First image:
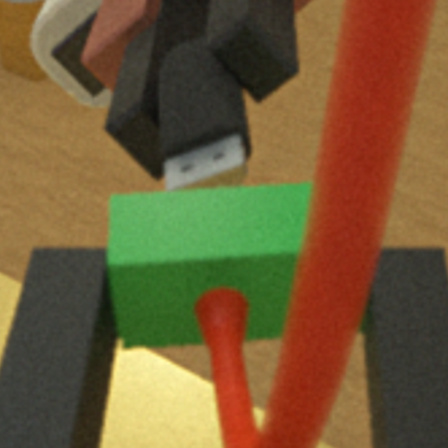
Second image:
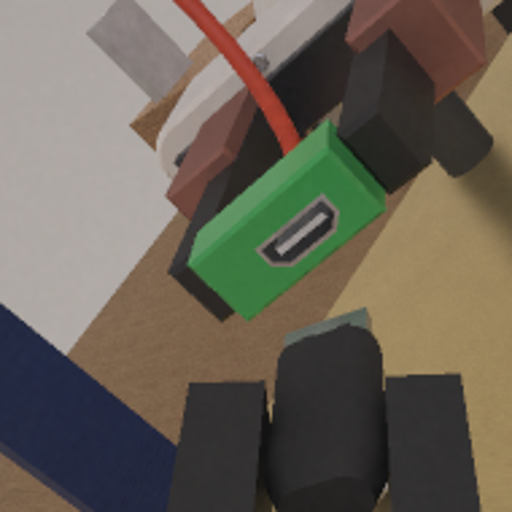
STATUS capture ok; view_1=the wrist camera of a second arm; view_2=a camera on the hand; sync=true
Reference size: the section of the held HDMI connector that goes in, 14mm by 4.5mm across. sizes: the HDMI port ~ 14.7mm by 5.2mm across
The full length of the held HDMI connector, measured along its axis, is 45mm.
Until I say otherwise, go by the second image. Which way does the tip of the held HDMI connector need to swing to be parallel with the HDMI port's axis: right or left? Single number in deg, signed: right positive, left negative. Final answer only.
0
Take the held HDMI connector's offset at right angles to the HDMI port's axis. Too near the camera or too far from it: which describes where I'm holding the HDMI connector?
Too far from it.
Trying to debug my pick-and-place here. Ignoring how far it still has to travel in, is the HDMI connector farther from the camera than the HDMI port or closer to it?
Farther
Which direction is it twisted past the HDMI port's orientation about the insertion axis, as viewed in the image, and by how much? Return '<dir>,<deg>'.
clockwise,20
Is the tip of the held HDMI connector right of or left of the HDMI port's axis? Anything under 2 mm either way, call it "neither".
right
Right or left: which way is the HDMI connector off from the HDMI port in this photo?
It's off to the right.
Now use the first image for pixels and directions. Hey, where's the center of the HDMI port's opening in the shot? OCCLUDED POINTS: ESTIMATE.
(214, 234)
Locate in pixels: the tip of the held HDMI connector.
(209, 186)
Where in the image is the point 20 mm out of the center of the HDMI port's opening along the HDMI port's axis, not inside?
(207, 157)
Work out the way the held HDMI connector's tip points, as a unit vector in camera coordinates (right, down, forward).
[0.11, 0.67, -0.74]
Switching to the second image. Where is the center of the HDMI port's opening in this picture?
(301, 235)
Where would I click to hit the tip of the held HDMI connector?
(330, 331)
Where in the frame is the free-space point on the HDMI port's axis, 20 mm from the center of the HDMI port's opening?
(296, 285)
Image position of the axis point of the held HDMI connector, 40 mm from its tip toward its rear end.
(326, 481)
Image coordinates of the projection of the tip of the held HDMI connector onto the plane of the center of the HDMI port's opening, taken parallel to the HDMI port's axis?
(332, 268)
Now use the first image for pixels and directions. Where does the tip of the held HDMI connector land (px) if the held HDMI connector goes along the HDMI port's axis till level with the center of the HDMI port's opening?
(218, 277)
